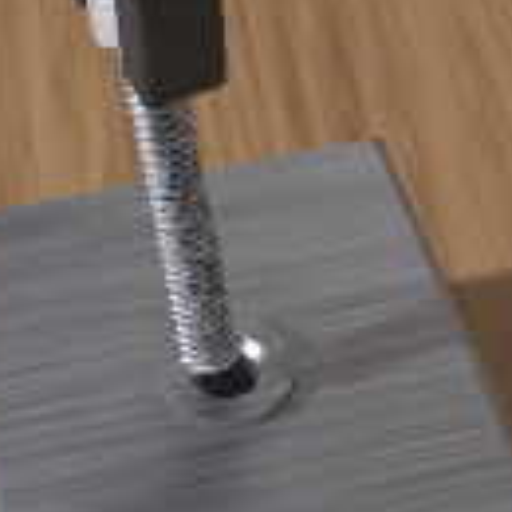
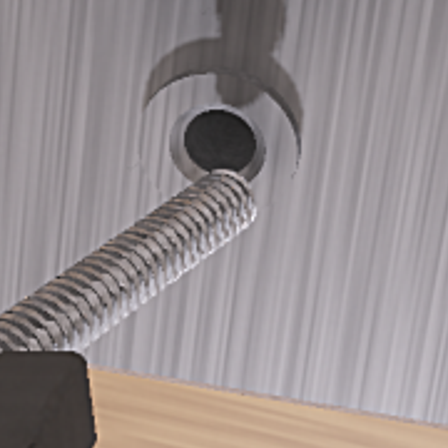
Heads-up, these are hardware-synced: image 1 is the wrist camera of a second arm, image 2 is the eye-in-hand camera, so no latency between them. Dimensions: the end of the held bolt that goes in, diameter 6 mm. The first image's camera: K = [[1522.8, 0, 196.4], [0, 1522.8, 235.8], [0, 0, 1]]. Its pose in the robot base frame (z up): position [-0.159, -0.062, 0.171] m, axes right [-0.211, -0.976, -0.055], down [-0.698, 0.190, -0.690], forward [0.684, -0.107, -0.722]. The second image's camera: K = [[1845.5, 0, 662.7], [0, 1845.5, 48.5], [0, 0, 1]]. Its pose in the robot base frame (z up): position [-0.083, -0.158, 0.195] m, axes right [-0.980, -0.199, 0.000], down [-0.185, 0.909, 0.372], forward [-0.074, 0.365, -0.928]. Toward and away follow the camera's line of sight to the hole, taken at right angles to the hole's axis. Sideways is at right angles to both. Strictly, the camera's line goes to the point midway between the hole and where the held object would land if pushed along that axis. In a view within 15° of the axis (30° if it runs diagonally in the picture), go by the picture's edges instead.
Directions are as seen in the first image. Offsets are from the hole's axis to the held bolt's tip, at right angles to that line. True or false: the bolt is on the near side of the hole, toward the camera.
True
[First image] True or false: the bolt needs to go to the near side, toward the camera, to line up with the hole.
False
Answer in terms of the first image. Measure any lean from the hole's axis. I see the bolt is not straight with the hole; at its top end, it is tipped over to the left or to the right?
It is tipped to the left.
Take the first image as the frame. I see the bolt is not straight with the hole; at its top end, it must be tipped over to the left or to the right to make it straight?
It must be tipped to the right.
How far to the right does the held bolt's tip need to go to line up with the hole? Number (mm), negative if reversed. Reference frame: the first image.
1.7
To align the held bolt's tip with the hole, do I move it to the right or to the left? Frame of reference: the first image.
right
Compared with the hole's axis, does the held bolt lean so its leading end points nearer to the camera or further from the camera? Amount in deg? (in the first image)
nearer, 20 deg
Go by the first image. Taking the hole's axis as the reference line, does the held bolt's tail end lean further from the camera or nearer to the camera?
further
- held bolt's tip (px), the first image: (211, 359)
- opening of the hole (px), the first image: (228, 367)
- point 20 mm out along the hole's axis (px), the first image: (219, 239)
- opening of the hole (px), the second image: (217, 147)
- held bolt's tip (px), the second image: (230, 198)
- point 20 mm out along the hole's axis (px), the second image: (161, 251)
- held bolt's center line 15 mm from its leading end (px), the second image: (127, 271)
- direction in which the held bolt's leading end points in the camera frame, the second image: [0.36, -0.33, 0.87]
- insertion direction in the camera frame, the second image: [0.00, -0.37, 0.93]
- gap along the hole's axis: 5.1 mm
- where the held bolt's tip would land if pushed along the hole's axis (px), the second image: (242, 173)
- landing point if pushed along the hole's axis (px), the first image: (214, 389)
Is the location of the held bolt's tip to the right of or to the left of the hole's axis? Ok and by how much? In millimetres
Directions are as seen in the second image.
right, 3.1 mm
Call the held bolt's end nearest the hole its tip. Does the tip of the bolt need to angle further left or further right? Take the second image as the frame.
Further left
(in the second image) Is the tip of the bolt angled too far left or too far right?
Too far right
